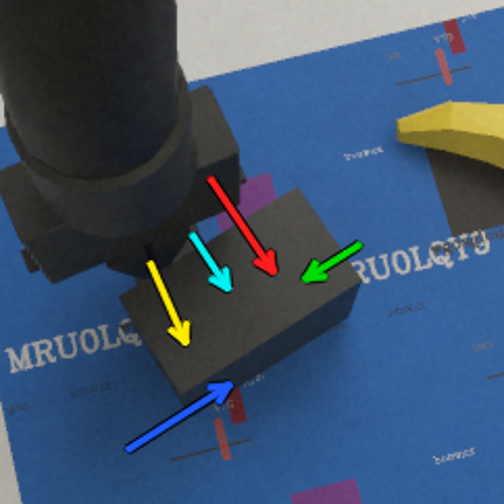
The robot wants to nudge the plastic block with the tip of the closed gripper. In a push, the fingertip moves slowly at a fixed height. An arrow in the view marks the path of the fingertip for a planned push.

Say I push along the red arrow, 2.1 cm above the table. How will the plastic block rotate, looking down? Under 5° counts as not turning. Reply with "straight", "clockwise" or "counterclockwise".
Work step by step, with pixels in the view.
The push goes from (210, 179) to (272, 271).
In the view, it goes mostly down.
The center of mass is at (241, 307). Projected to the push's height, it's at (241, 315).
The push's line passes right of the center of mass.
Pushing down, right of the center of mass, turns it clockwise.
Answer: clockwise
